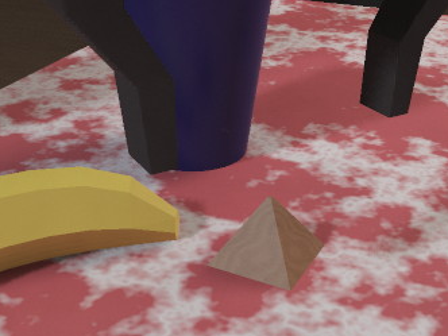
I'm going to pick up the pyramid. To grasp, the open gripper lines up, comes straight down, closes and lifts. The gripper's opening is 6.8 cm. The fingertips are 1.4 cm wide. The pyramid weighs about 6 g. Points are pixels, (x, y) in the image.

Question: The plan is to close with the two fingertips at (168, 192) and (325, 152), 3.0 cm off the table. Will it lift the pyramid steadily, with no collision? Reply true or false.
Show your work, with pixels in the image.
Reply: Way in: clear.
Between the pads: nothing. They close 1.1 cm short of it.
Answer: false
